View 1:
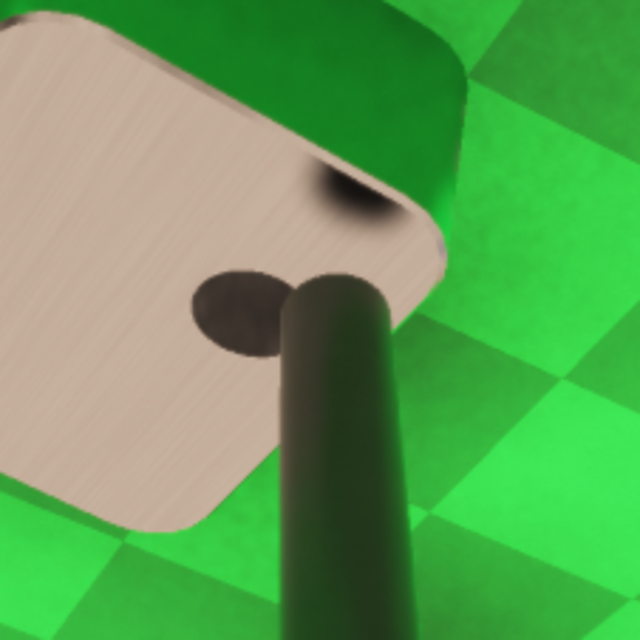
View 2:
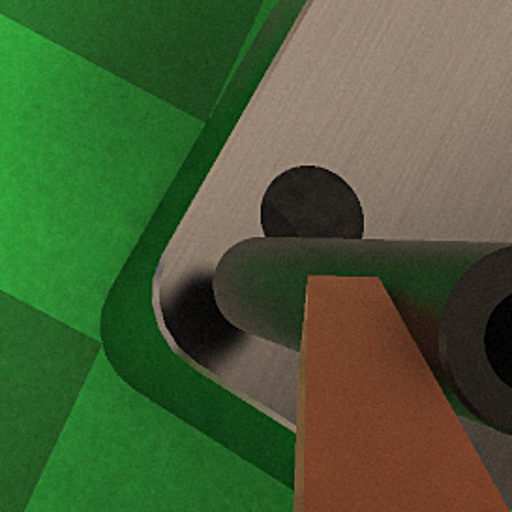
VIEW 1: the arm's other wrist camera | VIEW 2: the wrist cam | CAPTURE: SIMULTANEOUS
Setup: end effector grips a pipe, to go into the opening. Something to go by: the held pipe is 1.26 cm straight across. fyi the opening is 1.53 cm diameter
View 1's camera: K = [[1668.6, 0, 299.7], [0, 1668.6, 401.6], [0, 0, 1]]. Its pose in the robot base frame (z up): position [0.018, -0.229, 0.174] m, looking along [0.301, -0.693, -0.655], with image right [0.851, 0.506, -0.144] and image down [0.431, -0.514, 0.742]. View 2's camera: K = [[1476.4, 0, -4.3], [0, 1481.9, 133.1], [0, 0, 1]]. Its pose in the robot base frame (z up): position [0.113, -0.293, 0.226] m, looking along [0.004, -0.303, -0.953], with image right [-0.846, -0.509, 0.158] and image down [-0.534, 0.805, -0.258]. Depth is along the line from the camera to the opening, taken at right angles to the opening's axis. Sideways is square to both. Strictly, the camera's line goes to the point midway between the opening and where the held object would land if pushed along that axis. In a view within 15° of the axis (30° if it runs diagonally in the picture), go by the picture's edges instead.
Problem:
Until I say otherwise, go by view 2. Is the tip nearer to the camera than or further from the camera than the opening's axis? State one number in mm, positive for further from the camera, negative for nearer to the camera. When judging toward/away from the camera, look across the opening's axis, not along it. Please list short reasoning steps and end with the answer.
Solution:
View 2: tip at (261, 285), opening at (312, 218)
View 1: tip at (335, 320), opening at (251, 315)
Let g be the gap along the axis, d the offset away from view 2's camera, and s the offset downward in view 2
s ≈ 4.7 mm
In view 2 it looks -10.1 mm out along the axis: 0.41 g + 0.91 d - 0.02 s = -10.1
In view 1 it looks -1.6 mm out along the axis: 0.73 g + 0.43 d - 0.54 s = -1.6
Solving: g = 10.6 mm, d = -15.8 mm
So: -15.8

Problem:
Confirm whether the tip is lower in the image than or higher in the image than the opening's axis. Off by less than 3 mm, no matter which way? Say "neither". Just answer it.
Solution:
Lower

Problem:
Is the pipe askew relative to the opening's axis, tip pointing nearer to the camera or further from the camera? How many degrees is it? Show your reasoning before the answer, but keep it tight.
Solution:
Tip at (261, 285)
50 mm back along its center line: (356, 304)
If it were straight, that would be at (429, 203)
The difference has a component of 106.0 px nearer to the camera
At about 9.39 px/mm, that's 106.0 / 9.39 = 11.3 mm
Its tail end leans asin(11.3 / 50) = 13° that way, so its tip points further from the camera
So: Further, 13°

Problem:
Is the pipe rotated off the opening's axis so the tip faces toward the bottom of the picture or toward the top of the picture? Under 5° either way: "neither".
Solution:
Up
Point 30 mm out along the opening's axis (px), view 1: (207, 505)
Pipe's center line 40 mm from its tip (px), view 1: (346, 559)
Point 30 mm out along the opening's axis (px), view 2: (402, 167)
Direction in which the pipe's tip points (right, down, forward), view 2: [0.00, 0.07, 1.00]
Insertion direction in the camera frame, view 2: [-0.16, 0.26, 0.95]
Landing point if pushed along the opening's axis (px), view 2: (235, 297)
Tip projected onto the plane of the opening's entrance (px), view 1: (347, 256)

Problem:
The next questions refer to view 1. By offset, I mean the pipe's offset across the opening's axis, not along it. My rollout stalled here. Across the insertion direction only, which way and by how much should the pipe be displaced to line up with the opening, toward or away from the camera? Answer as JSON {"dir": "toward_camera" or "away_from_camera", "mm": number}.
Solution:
{"dir": "away_from_camera", "mm": 13.1}

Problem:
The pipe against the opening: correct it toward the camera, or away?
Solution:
away
